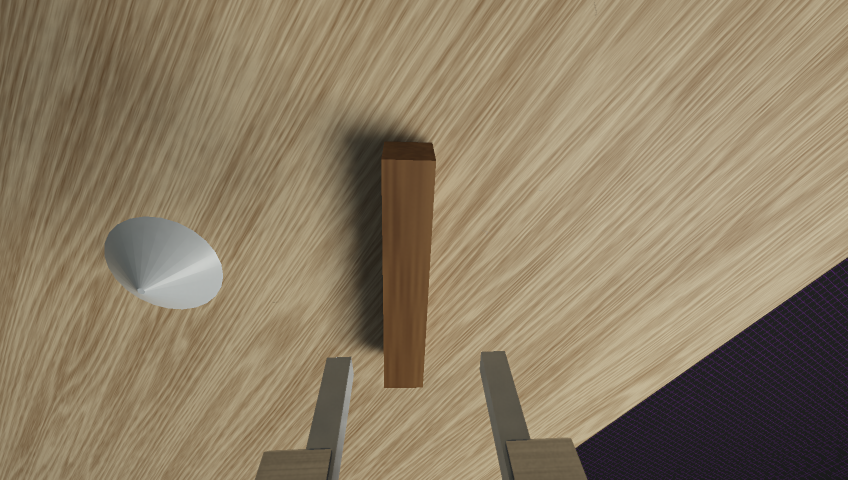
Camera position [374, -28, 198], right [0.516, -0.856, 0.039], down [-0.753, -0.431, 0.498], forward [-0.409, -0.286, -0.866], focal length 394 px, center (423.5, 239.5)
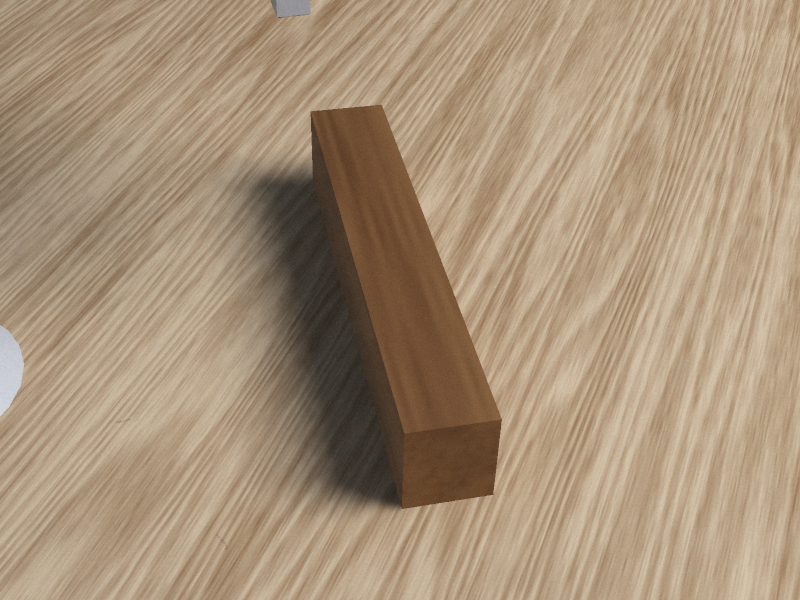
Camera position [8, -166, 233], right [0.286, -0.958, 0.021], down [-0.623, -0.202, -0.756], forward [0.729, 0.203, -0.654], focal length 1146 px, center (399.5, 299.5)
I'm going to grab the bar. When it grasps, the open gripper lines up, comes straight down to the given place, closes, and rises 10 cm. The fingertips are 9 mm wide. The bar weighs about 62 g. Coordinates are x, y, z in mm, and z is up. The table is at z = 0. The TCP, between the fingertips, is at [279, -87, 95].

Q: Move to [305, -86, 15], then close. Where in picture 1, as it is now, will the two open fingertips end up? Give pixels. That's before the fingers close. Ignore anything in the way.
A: [392, 214] and [483, 211]

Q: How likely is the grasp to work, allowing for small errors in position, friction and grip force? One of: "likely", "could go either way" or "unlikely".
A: unlikely

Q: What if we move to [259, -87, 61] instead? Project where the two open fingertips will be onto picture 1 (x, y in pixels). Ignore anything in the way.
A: [341, 336] and [443, 332]

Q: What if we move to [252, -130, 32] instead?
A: [413, 335] and [496, 332]

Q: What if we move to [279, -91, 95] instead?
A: [362, 368] and [488, 363]

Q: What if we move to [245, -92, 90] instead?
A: [329, 411] and [442, 406]
